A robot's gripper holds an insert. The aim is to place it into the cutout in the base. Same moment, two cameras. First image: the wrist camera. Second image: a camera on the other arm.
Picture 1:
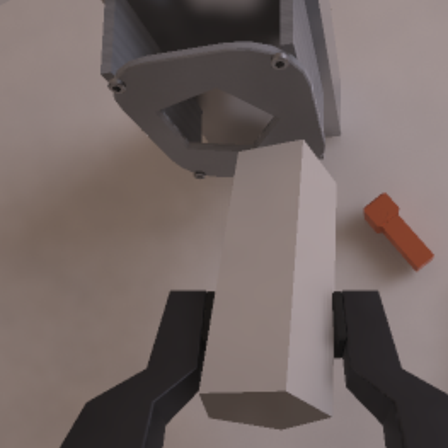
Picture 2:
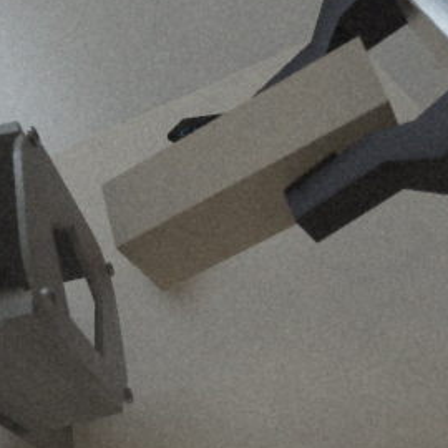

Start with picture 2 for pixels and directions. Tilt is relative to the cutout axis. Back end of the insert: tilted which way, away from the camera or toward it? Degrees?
Toward the camera, 17°
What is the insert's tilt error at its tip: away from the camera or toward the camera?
The tip is off by 17° away from the camera.
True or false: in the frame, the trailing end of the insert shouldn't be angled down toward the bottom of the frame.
False
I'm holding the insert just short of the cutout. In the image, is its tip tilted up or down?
Down
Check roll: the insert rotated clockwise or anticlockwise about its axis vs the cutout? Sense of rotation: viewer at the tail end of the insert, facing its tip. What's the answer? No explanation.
Clockwise
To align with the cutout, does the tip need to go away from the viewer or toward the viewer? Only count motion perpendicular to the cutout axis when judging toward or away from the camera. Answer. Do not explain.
Toward
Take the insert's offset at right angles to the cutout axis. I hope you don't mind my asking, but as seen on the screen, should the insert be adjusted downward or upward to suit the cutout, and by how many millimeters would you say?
Downward, 8.5 mm
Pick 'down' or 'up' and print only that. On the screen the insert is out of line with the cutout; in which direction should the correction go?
down
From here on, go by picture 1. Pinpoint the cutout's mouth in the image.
(219, 126)
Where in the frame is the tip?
(283, 179)
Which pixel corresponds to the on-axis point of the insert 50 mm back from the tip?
(269, 328)
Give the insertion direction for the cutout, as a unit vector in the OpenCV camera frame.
[0.01, -0.99, 0.12]
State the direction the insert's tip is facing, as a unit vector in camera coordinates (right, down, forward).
[0.08, -0.88, 0.48]
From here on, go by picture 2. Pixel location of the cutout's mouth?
(81, 285)
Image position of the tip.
(139, 236)
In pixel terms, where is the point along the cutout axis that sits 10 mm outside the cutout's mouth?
(123, 275)
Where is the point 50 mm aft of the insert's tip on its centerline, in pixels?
(306, 146)
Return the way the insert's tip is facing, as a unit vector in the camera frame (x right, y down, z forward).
[-0.88, 0.39, 0.26]
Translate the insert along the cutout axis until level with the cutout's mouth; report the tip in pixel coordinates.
(87, 248)
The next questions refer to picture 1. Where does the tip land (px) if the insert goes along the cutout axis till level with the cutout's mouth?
(283, 135)
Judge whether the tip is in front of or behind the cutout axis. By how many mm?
Behind, 3.8 mm
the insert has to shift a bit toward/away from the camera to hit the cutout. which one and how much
toward, 3.8 mm
